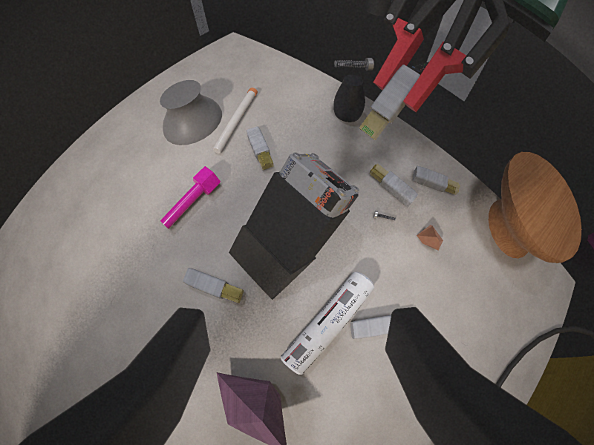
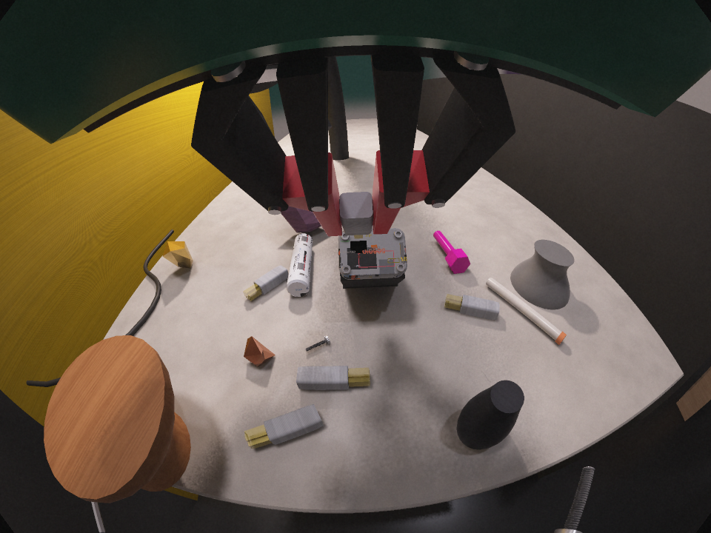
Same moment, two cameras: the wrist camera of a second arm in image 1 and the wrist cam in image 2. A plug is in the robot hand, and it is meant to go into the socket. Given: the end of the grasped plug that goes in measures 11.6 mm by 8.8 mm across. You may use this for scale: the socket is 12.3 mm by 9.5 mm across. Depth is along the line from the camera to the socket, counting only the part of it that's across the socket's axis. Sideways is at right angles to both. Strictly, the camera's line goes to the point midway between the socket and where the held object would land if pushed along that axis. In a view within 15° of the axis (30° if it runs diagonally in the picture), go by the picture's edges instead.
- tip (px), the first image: (367, 134)
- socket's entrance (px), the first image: (334, 183)
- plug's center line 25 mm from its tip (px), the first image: (390, 103)
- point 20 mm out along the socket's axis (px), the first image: (350, 159)
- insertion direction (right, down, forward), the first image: [-0.48, 0.73, 0.48]
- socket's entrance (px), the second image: (358, 245)
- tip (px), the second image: (358, 229)
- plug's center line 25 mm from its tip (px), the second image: (357, 219)
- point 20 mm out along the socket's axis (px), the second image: (358, 238)
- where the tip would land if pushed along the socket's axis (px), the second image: (358, 245)
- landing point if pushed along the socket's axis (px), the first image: (334, 182)
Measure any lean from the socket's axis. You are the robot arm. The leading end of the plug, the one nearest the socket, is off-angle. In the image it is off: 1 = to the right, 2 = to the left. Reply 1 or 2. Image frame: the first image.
2
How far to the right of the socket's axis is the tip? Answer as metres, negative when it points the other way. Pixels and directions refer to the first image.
0.000
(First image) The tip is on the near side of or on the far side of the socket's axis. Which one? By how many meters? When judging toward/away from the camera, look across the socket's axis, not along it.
0.000 m
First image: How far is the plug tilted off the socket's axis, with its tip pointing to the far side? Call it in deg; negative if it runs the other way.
-5.1
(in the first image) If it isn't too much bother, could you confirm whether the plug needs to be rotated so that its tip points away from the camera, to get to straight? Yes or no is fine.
Yes
